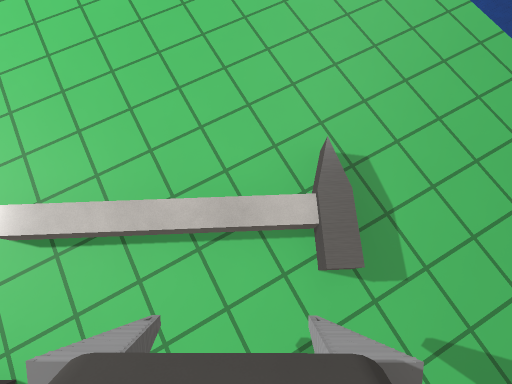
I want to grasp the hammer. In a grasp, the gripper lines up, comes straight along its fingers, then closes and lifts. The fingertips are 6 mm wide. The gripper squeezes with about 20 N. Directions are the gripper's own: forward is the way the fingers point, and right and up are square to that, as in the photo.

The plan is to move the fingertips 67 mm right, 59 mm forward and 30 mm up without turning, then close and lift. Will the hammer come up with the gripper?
Yes.

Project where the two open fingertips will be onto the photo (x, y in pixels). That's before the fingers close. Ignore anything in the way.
[279, 234] and [386, 234]

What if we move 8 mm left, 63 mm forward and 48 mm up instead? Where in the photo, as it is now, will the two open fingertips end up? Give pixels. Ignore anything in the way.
[177, 208] and [283, 209]

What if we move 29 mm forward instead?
[176, 293] and [299, 293]

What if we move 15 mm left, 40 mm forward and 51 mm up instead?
[155, 210] and [275, 210]
